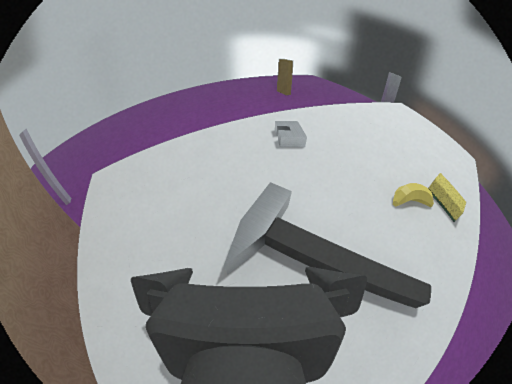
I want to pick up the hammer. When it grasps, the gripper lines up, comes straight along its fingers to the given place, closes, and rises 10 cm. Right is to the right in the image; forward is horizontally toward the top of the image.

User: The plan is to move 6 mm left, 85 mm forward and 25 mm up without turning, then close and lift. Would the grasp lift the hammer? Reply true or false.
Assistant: false

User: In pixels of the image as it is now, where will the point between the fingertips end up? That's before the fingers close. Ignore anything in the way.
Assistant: (243, 181)

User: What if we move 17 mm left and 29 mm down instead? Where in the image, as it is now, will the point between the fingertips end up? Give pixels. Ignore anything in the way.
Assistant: (232, 280)

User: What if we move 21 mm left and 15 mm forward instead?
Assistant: (224, 256)

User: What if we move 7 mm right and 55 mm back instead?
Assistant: (256, 336)

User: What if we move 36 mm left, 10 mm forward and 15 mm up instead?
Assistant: (204, 253)

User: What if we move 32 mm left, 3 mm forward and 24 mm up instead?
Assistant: (204, 258)

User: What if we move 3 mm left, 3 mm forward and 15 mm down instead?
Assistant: (245, 274)

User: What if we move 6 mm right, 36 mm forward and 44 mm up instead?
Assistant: (256, 208)
